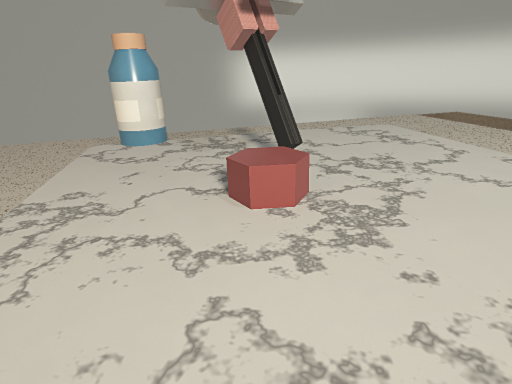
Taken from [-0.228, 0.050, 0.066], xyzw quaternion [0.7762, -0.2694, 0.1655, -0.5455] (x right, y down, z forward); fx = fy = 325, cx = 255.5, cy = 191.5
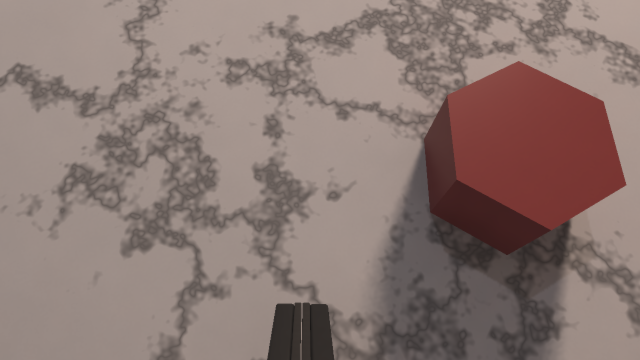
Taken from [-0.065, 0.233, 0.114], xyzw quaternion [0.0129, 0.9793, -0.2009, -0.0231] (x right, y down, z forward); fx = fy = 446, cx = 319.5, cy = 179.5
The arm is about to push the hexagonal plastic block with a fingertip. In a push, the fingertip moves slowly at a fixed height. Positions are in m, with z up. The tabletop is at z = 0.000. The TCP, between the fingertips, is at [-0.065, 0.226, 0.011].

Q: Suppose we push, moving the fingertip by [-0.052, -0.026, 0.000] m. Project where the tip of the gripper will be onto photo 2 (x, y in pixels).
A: [510, 215]

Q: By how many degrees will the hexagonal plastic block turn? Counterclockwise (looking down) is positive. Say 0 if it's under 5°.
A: 20

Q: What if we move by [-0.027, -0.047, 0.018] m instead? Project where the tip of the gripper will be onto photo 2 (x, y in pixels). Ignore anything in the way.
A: [417, 105]
